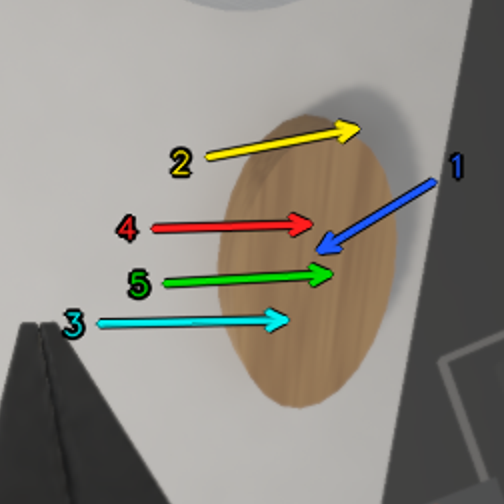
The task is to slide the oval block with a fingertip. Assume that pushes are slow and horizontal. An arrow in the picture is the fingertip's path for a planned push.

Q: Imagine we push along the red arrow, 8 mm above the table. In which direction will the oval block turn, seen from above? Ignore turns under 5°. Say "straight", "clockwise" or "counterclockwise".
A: clockwise

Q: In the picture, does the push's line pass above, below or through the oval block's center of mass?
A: Above it

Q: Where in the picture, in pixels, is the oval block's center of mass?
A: (302, 268)

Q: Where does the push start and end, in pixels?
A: From (154, 228) to (308, 224)
